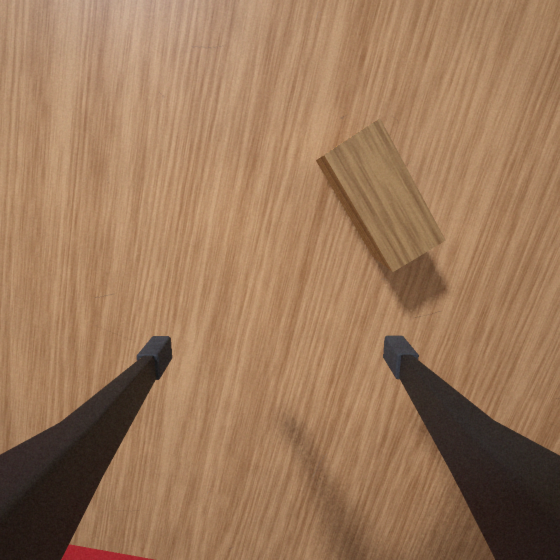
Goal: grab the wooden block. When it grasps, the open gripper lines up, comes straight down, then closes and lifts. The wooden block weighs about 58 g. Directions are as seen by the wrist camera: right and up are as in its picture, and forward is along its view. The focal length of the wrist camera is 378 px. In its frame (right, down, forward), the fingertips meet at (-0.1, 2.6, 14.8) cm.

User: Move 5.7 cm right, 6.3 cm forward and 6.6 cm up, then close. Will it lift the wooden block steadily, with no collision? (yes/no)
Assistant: yes
